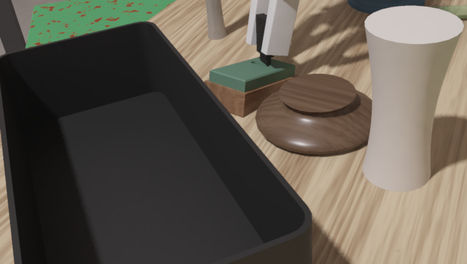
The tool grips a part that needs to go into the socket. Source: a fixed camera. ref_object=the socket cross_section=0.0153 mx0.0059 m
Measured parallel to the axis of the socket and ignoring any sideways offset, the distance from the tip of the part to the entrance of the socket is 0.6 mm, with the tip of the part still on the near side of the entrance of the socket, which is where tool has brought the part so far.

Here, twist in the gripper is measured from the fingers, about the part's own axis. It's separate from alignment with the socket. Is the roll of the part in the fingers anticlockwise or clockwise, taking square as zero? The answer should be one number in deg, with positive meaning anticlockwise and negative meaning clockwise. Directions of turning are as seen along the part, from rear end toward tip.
0
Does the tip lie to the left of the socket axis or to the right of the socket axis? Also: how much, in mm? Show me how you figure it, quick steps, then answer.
Tip at (265, 62), socket at (260, 64)
Gap along the axis ≈ 0.6 mm
Pushed straight in, it lands at (265, 62)
Its miss has a component of 4.8 px to the right
Scale that way ≈ 1.38 px/mm
Offset = 4.8 / 1.38 = 3.5 mm
Answer: 3.5 mm right
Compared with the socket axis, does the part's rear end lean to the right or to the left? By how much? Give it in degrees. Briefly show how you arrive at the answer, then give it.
Tip at (265, 62)
30 mm back along its center line: (264, 21)
If it were straight, that would be at (269, 20)
The difference has a component of 4.7 px to the left
At about 1.42 px/mm, that's 4.7 / 1.42 = 3.3 mm
Its rear end leans asin(3.3 / 30) = 6° that way, so its tip points to the right
Answer: 6° left
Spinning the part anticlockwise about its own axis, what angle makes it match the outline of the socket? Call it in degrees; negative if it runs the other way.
29
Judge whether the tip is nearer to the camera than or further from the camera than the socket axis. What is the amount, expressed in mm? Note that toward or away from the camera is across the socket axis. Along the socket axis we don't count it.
Hard to tell from this view: probably between 1.0 mm nearer and 11.0 mm further. I'd look again from closer, or from another side.
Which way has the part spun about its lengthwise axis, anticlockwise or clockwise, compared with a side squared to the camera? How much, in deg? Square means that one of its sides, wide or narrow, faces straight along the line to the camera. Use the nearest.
25° anticlockwise
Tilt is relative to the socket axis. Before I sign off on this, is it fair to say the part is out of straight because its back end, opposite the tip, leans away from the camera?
No
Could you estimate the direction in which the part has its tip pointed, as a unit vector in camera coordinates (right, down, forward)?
[0.05, 0.88, 0.48]
